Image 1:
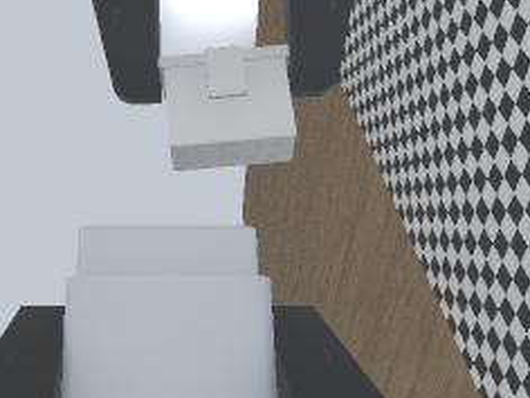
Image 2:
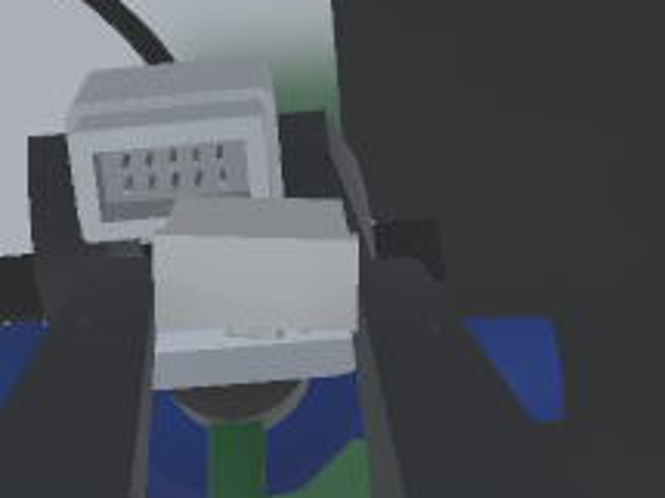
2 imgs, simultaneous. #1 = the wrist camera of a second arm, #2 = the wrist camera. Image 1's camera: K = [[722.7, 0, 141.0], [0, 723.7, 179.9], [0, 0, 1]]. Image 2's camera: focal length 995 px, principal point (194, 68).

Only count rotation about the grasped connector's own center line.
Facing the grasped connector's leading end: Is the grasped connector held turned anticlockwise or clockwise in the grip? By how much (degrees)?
0 degrees
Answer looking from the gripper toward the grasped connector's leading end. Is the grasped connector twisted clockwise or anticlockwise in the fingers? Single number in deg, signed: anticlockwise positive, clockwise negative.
0
